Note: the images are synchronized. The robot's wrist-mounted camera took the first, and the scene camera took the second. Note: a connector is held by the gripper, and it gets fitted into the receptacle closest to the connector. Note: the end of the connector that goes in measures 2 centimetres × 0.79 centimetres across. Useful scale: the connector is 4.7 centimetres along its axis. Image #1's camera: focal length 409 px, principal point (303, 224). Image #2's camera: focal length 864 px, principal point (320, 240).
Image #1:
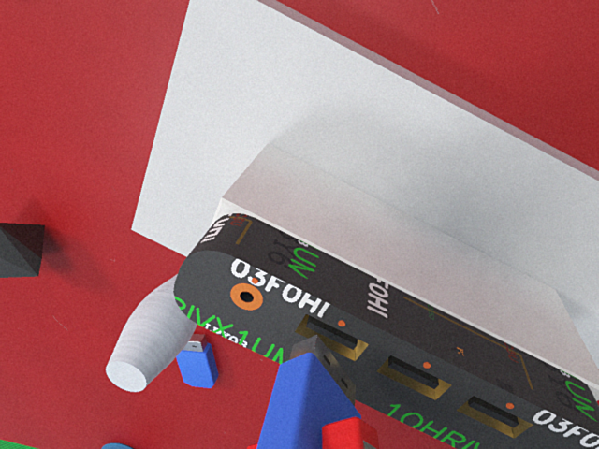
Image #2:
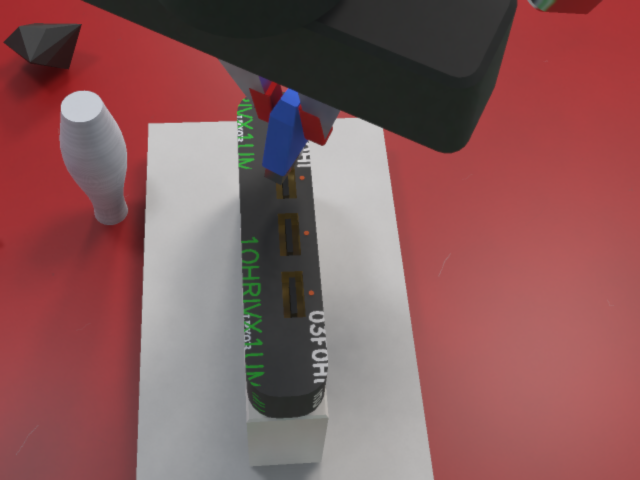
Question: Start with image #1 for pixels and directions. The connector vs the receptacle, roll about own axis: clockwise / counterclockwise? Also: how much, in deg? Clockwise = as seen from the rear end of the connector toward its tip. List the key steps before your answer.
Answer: Across its tip, its midline runs from (312, 369) to (336, 360)
Matched to the receptacle, that would run from (318, 374) to (331, 355)
So it's rolled about 31° clockwise
=> 31 degrees clockwise
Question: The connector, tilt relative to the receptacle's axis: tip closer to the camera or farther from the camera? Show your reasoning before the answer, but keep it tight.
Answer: Tip at (324, 365)
20 mm back along its center line: (316, 426)
If it were straight, that would be at (312, 431)
The difference has a component of 5.0 px closer to the camera
At about 2.63 px/mm, that's 5.0 / 2.63 = 1.9 mm
Its rear end leans asin(1.9 / 20) = 5° that way, so its tip points farther from the camera
=> Farther
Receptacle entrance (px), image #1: (331, 338)
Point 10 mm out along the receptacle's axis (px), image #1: (326, 364)
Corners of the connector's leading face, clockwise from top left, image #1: (293, 344), (317, 333), (355, 385), (331, 394)
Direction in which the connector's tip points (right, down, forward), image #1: [0.15, -0.40, 0.90]
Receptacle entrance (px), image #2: (285, 178)
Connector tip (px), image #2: (283, 164)
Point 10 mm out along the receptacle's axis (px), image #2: (285, 164)
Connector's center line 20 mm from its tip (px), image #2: (289, 134)
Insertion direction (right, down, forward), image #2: [-0.05, 0.52, 0.85]
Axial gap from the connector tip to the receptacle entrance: 9.7 mm
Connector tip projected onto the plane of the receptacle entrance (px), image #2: (283, 178)
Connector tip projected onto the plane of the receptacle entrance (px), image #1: (329, 339)
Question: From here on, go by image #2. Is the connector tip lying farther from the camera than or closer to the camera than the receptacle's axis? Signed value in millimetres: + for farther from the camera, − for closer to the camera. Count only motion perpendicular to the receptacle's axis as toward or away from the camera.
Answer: 0.0
